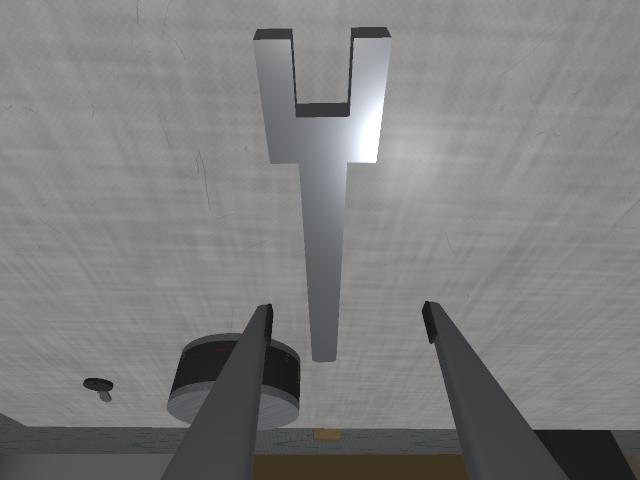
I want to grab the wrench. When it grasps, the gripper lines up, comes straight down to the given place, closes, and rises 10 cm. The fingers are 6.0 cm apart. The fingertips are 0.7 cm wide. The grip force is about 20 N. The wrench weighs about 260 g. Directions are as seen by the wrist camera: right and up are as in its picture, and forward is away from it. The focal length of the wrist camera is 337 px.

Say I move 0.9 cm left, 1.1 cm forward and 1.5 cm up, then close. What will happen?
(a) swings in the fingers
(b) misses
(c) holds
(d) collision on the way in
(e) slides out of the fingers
b
